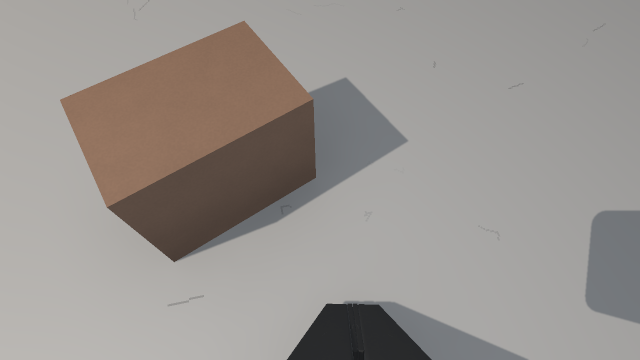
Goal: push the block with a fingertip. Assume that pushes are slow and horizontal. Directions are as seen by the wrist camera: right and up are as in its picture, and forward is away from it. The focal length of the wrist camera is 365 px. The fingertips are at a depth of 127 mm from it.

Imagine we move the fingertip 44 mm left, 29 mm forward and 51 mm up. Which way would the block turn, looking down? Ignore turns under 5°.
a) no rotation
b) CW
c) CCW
c
